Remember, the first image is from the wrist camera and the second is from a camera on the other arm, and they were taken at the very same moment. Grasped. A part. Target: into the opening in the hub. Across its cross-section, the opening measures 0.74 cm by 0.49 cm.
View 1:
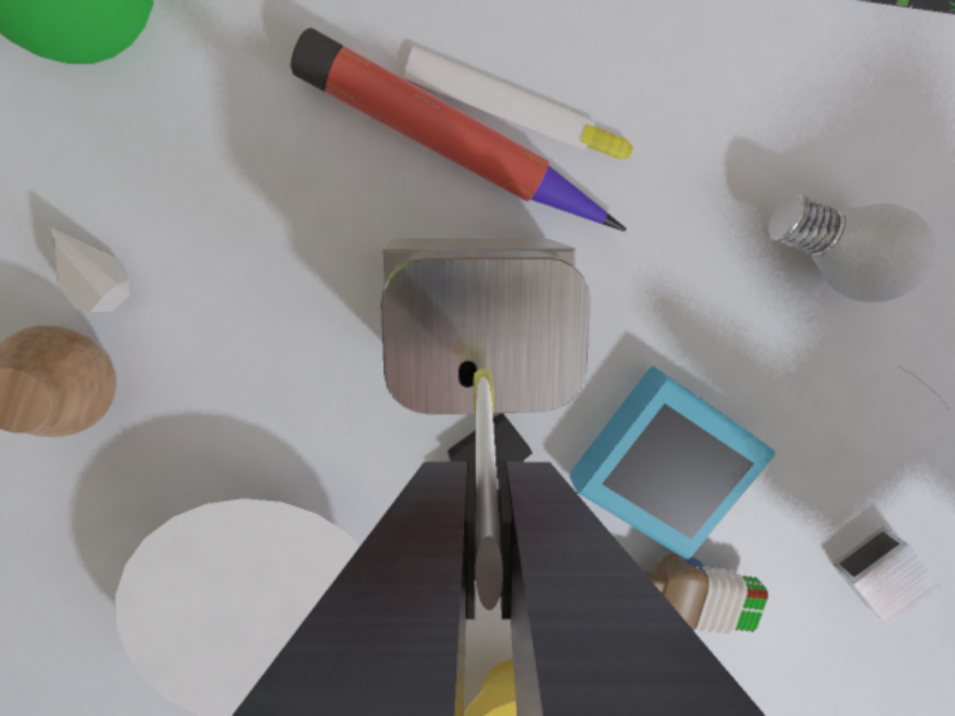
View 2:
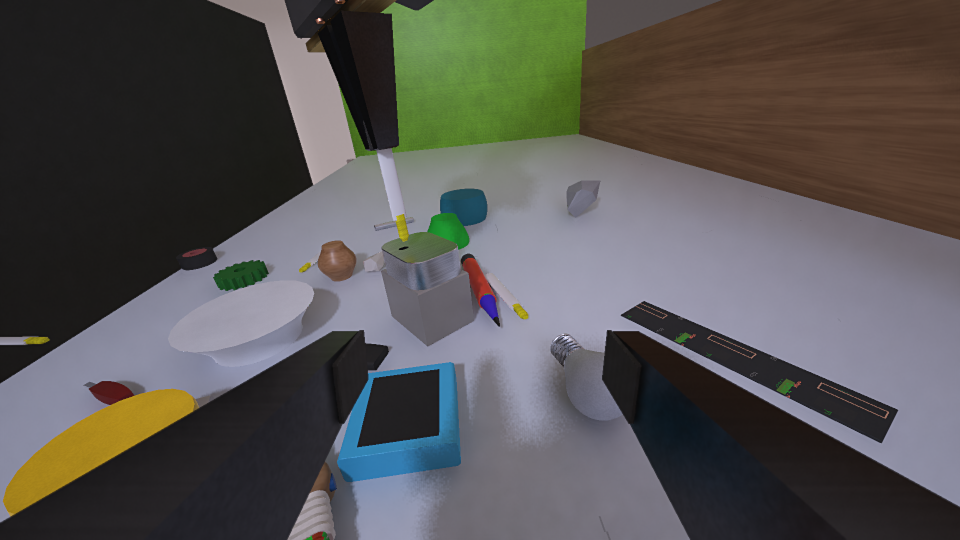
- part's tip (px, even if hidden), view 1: (483, 378)
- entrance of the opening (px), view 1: (467, 374)
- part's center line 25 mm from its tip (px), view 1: (484, 412)
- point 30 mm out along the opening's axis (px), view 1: (476, 413)
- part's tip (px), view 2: (405, 240)
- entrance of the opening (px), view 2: (403, 248)
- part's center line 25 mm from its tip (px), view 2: (397, 206)
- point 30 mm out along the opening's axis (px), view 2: (395, 208)
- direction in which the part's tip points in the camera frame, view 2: [0.14, 0.91, 0.39]
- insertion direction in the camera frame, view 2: [0.09, 0.89, 0.45]
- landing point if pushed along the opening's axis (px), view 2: (406, 249)
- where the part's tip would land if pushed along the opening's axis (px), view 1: (480, 371)
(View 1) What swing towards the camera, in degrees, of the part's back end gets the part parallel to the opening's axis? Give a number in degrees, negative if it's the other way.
-1
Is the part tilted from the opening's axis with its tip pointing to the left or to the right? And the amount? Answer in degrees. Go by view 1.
4 deg right
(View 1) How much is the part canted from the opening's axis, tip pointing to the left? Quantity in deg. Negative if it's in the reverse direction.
-4
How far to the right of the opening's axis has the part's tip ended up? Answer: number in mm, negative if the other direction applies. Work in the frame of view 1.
3.6
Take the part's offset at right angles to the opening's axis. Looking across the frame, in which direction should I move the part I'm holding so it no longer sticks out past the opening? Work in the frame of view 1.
To the left.
